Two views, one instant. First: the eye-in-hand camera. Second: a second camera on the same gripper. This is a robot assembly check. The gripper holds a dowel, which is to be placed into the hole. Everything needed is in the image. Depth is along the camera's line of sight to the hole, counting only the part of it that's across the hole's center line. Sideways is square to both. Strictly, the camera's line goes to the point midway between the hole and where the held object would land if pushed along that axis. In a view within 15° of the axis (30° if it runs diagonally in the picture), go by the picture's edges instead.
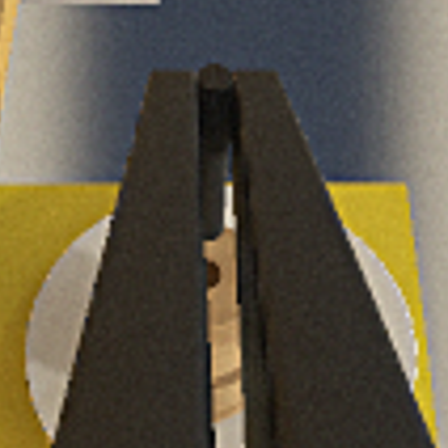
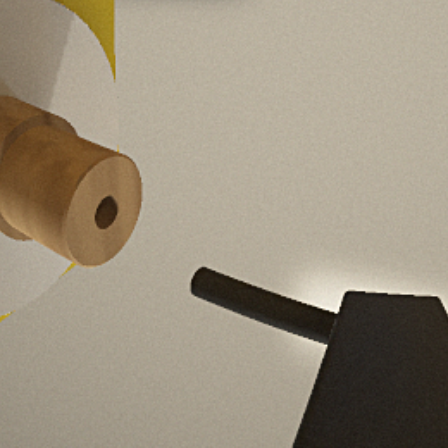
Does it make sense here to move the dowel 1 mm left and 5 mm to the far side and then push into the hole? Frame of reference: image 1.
Yes. It's already straight, so go ahead.
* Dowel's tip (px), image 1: (208, 229)
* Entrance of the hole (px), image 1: (202, 274)
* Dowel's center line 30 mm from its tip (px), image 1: (214, 91)
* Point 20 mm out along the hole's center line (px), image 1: (205, 199)
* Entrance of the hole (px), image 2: (106, 212)
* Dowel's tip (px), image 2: (197, 280)
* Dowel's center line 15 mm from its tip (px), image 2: (300, 319)
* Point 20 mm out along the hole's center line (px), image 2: (214, 257)
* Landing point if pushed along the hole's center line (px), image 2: (85, 228)
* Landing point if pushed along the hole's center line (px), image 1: (204, 303)
